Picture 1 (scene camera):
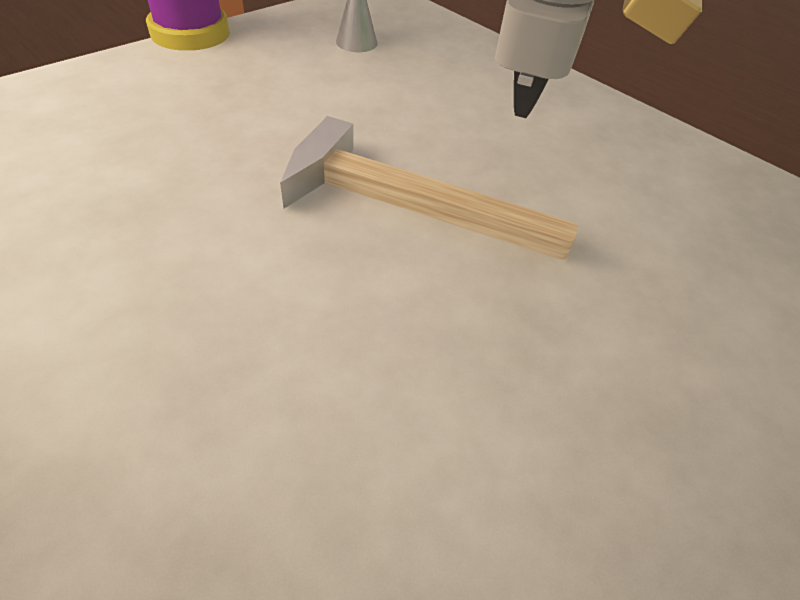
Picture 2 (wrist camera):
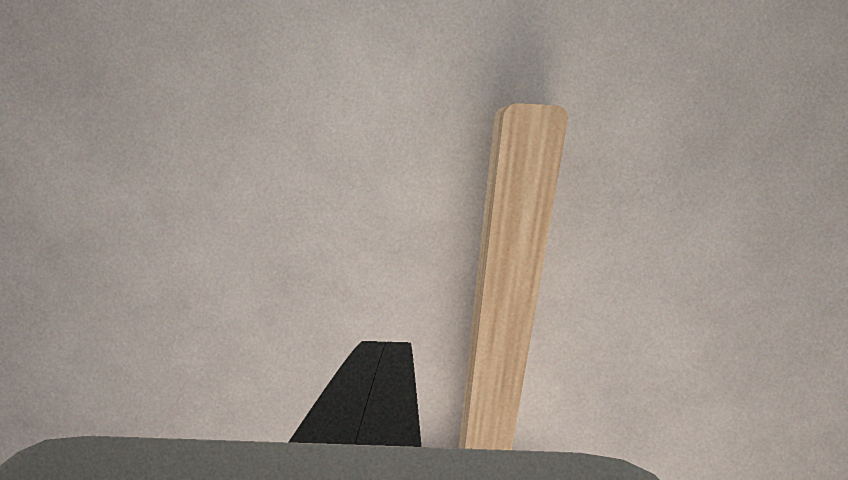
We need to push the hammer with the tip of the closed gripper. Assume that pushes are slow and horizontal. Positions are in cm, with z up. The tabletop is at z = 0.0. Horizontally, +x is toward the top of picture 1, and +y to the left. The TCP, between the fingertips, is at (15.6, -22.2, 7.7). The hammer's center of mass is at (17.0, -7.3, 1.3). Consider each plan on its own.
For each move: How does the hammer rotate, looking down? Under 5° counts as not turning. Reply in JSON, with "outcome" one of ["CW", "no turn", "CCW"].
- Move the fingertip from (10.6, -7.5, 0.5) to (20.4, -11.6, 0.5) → {"outcome": "CCW"}
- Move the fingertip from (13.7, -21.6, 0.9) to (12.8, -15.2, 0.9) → {"outcome": "CW"}
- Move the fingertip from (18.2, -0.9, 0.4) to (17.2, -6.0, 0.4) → {"outcome": "no turn"}
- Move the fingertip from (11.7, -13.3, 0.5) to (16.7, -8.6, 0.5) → {"outcome": "CCW"}
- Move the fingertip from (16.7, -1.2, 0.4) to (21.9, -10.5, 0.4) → {"outcome": "CW"}
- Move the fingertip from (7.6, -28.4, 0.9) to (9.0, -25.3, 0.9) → {"outcome": "no turn"}
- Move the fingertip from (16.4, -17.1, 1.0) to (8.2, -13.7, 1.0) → {"outcome": "CW"}
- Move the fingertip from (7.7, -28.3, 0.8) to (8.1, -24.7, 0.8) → {"outcome": "no turn"}
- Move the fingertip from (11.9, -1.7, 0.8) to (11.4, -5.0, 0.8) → {"outcome": "CCW"}
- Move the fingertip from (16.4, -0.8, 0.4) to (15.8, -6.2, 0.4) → {"outcome": "CCW"}
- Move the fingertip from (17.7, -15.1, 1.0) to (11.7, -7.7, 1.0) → {"outcome": "CW"}
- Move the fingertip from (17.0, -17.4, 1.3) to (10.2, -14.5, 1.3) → {"outcome": "CW"}
